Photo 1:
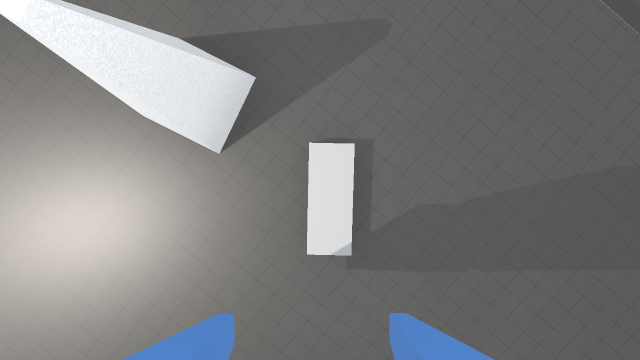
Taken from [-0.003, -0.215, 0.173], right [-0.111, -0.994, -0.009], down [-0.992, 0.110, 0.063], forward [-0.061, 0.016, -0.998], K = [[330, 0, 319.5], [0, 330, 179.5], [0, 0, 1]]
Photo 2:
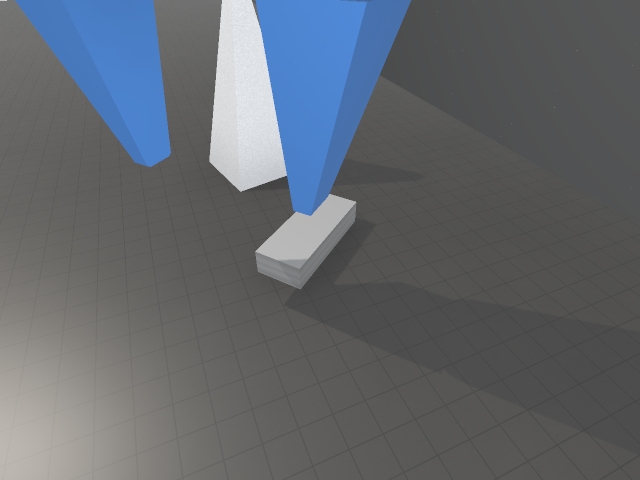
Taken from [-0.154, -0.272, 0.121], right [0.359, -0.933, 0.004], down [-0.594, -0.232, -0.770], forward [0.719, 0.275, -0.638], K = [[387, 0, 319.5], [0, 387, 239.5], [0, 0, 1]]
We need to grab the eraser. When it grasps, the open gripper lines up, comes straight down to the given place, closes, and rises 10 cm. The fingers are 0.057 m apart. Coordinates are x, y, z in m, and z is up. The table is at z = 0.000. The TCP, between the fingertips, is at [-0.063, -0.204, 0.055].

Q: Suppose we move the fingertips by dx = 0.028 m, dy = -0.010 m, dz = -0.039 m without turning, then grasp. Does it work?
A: No

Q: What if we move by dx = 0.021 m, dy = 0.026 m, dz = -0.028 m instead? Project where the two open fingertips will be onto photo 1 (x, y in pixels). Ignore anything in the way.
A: [188, 256] and [315, 255]

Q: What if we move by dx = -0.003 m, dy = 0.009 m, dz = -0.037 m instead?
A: [237, 296] and [356, 296]
